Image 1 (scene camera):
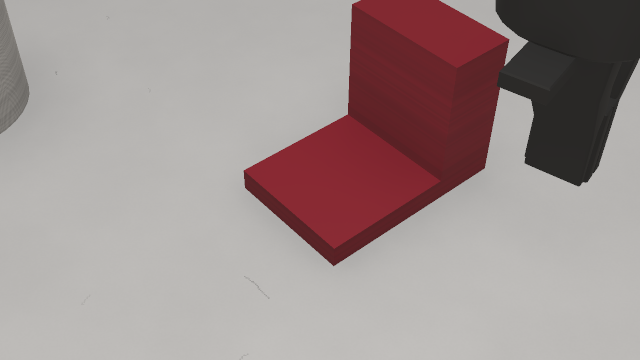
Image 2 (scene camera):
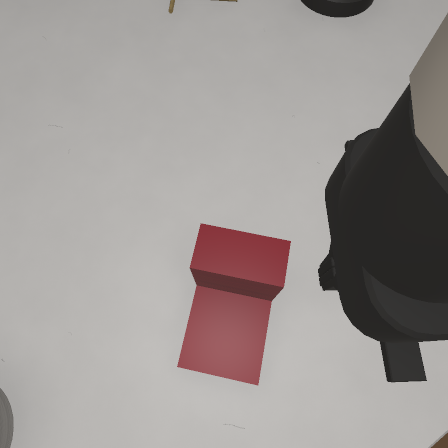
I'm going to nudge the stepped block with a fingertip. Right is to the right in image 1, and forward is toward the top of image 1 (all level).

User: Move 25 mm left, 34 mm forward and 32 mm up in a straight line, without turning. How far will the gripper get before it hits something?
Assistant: About 32 mm
